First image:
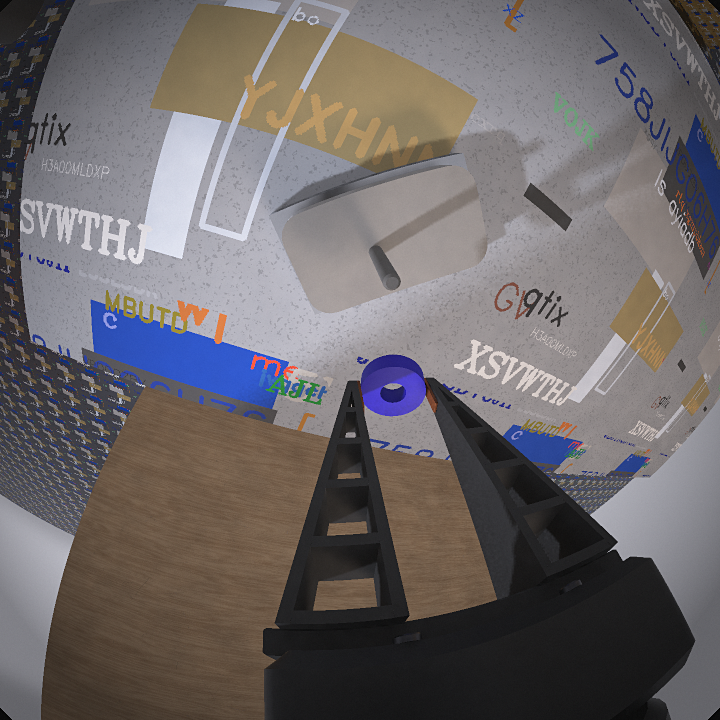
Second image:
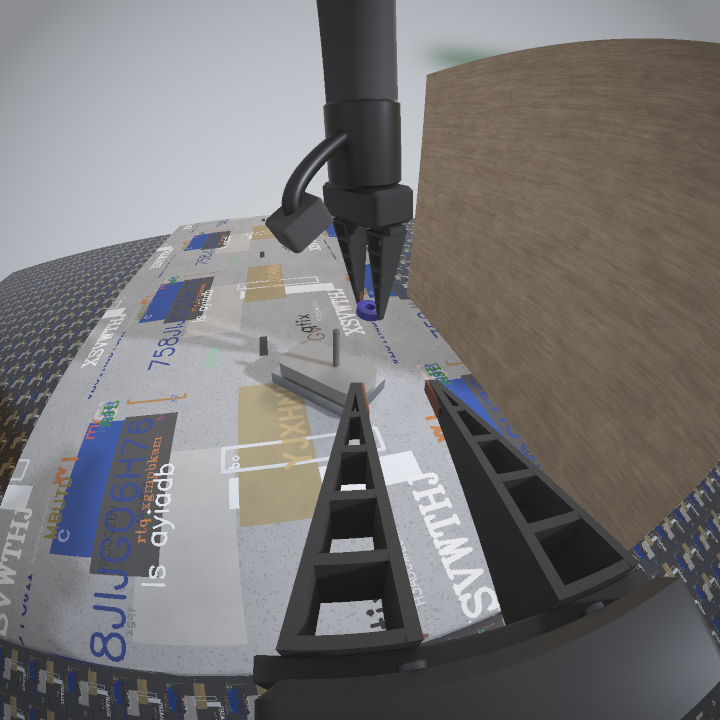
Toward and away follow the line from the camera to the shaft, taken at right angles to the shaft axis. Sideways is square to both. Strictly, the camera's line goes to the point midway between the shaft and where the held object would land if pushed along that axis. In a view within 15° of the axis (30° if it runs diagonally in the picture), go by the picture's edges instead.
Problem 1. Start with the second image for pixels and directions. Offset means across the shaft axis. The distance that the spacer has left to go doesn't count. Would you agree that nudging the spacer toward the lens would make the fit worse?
No

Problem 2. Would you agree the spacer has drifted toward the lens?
No

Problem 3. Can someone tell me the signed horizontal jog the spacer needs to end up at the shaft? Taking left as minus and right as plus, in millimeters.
-32.5 mm

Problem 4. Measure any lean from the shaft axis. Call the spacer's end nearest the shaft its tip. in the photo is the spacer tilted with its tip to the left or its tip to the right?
left

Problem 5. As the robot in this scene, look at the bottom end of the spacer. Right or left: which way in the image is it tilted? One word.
left

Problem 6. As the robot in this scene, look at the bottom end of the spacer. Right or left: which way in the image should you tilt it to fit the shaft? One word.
right

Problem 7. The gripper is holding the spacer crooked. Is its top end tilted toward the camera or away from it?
toward
